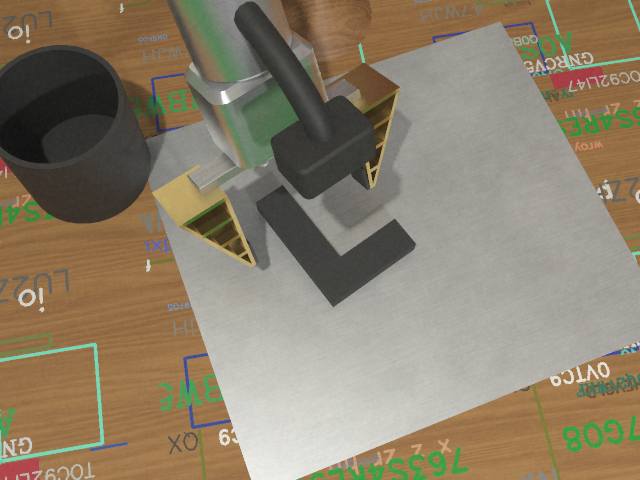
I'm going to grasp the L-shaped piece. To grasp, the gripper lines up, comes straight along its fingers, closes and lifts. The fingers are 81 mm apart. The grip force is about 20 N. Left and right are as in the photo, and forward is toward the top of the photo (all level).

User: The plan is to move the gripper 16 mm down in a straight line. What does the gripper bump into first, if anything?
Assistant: Nothing
